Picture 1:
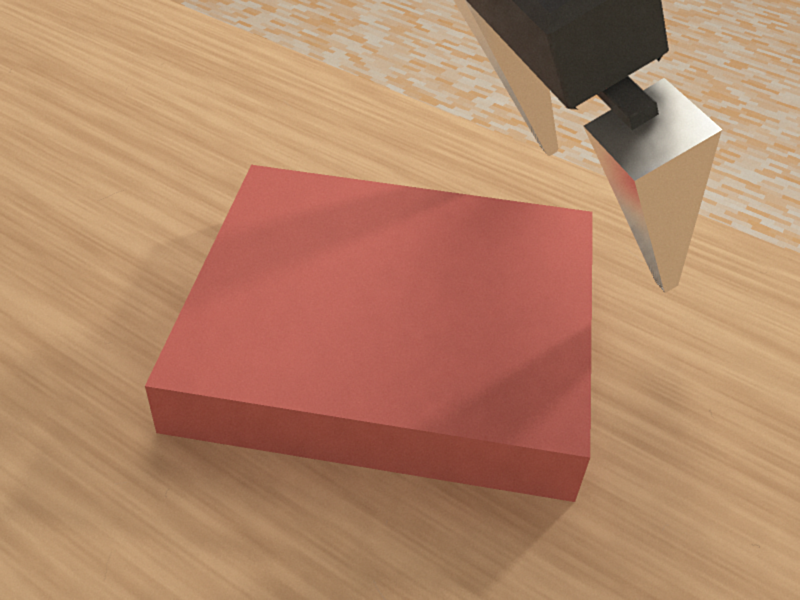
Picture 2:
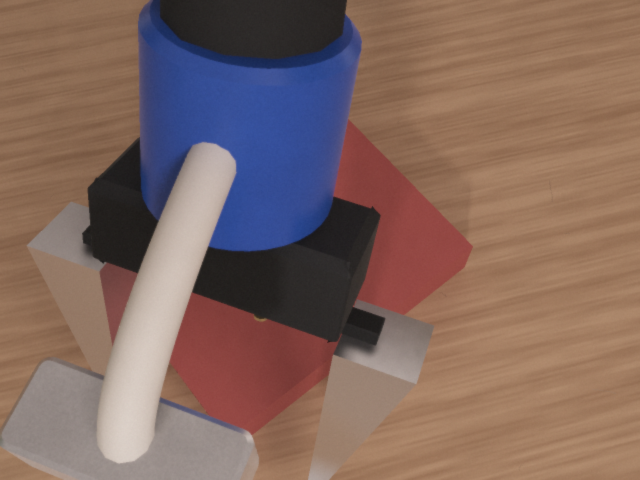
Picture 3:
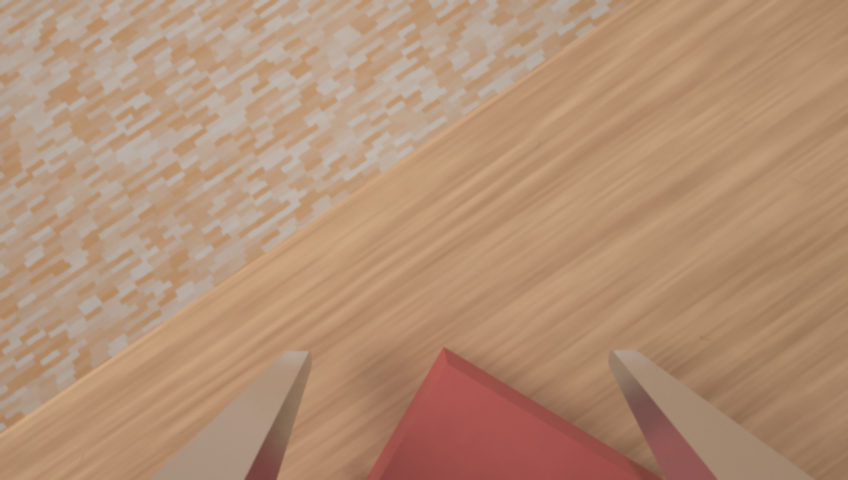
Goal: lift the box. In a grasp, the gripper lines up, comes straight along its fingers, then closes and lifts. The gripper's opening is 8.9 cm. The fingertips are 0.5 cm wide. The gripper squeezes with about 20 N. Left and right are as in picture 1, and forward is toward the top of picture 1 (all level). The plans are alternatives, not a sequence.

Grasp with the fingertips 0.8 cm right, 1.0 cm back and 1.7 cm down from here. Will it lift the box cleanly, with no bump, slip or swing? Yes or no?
No

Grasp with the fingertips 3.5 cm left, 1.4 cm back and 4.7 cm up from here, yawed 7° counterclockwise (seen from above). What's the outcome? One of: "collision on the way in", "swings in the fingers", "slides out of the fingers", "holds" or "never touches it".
never touches it
